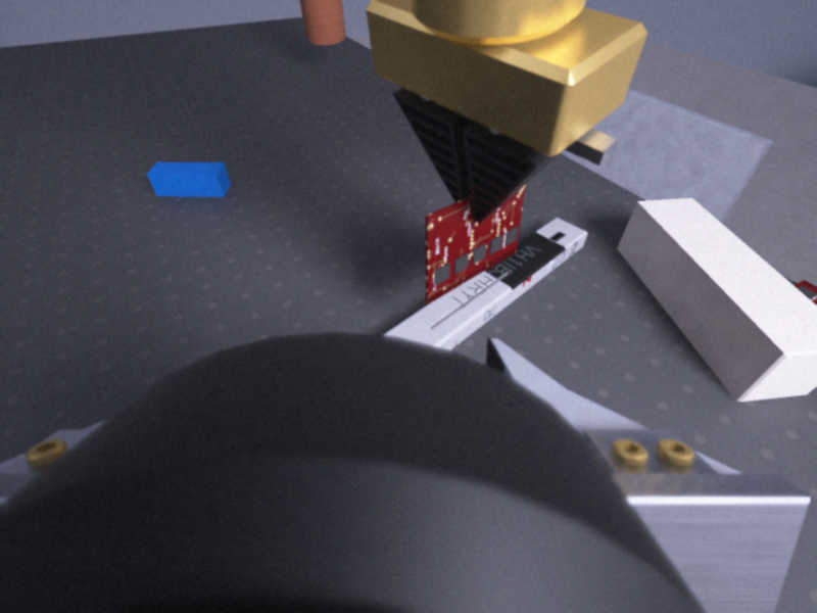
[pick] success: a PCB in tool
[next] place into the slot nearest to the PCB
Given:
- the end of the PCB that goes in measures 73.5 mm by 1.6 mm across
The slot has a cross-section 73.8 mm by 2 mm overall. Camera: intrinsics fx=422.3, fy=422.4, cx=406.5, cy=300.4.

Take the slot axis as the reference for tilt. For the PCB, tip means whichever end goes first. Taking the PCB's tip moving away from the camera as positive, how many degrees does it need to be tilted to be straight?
7°

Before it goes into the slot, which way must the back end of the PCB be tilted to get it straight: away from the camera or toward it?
The back end must be tilted 7° toward the camera.

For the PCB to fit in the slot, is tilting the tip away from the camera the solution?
Yes

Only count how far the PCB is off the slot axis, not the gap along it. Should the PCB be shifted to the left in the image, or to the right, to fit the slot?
It should be shifted to the right.

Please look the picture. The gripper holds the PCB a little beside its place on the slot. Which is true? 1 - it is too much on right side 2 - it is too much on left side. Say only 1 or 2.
2

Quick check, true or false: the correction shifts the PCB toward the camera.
False

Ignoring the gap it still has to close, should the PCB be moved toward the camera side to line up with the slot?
No

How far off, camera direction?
13 mm too close to the camera.

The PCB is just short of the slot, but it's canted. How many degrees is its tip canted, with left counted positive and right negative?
-4°

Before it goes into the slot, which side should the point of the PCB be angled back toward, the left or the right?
It should be angled back toward the left.
